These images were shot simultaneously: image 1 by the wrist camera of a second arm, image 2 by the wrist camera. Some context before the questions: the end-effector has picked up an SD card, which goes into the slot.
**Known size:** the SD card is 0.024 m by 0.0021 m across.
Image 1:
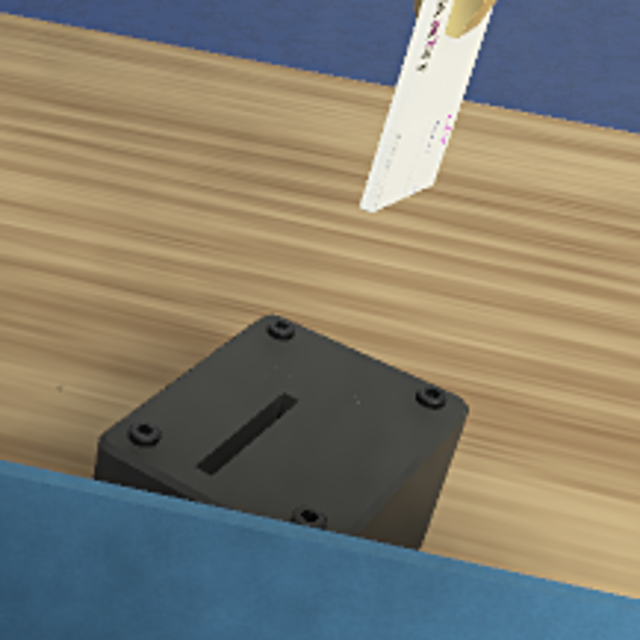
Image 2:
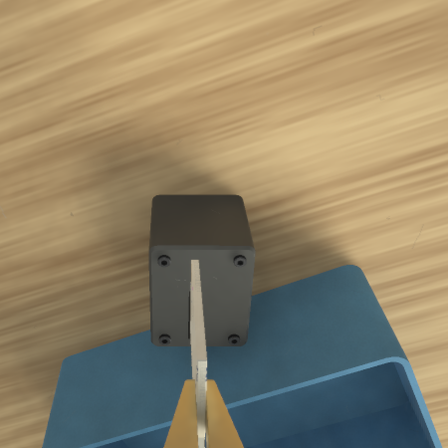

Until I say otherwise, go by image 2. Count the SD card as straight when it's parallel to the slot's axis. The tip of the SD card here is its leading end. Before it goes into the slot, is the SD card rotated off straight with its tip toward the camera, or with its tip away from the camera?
It's rotated with its tip away from the camera.

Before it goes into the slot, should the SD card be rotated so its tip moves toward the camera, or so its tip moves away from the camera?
It should be rotated so its tip moves toward the camera.

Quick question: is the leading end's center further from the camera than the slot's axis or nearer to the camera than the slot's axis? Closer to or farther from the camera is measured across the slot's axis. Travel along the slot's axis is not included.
nearer

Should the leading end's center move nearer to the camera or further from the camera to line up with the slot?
further
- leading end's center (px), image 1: (397, 196)
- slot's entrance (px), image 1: (249, 432)
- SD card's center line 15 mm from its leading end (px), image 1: (428, 101)
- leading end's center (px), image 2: (194, 295)
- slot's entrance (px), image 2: (192, 315)
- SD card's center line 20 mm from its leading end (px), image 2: (198, 356)
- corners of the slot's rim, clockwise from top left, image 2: (189, 290), (197, 290), (195, 339), (188, 339)
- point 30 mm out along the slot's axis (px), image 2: (196, 403)
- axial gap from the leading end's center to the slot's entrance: 24.2 mm
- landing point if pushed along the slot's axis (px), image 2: (190, 234)
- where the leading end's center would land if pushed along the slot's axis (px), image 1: (361, 328)
